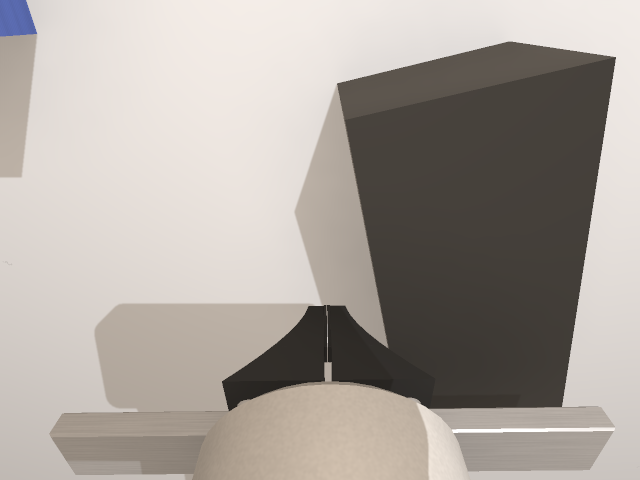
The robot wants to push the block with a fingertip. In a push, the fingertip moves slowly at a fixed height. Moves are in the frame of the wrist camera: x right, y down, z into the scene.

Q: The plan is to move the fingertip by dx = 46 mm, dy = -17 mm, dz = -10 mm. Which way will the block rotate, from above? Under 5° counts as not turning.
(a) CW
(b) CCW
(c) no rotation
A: a

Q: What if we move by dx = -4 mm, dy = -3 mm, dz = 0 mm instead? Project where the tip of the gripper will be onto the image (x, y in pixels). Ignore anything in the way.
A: (314, 304)

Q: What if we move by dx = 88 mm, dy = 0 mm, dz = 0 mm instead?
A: (584, 312)

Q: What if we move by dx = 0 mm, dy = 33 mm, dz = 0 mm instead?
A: (326, 408)

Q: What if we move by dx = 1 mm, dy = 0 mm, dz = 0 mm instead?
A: (329, 312)

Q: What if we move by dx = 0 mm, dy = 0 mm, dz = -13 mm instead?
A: (327, 321)
